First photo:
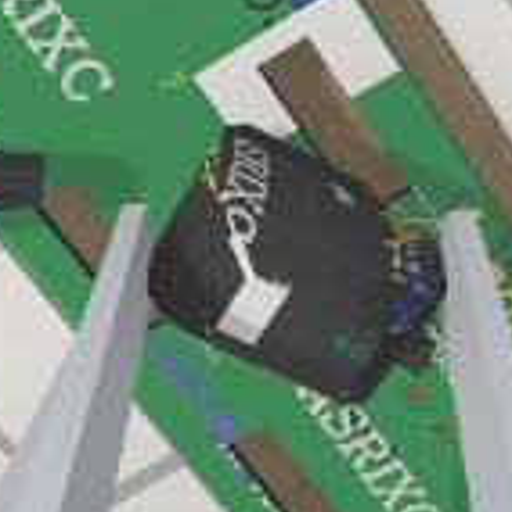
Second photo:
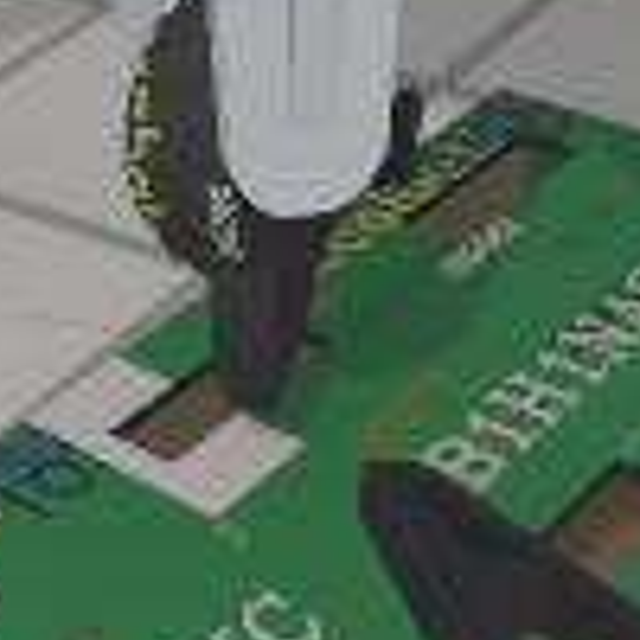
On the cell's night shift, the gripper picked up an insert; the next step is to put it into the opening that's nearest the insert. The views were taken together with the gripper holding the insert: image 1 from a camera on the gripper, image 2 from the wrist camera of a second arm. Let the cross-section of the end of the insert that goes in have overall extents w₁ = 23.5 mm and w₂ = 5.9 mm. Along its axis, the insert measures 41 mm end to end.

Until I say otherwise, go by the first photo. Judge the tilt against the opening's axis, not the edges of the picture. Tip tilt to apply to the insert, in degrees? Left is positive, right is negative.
-5°

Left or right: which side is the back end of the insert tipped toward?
Right

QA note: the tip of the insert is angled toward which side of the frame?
Left

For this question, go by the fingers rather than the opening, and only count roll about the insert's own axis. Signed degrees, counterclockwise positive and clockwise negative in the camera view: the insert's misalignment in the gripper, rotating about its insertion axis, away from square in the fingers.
-28°

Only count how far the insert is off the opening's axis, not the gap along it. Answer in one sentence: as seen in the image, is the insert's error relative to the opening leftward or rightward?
Its error is leftward.

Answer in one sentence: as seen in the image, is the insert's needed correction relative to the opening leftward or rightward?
Its needed correction is rightward.

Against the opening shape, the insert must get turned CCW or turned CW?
CW

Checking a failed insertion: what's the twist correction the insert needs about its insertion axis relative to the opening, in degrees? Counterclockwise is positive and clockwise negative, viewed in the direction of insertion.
-27°

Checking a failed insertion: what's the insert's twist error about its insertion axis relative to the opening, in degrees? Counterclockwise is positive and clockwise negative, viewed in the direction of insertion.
27°

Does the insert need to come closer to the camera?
Yes.

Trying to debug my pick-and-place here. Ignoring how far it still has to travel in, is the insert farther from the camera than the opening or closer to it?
Farther

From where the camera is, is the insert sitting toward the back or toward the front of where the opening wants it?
back
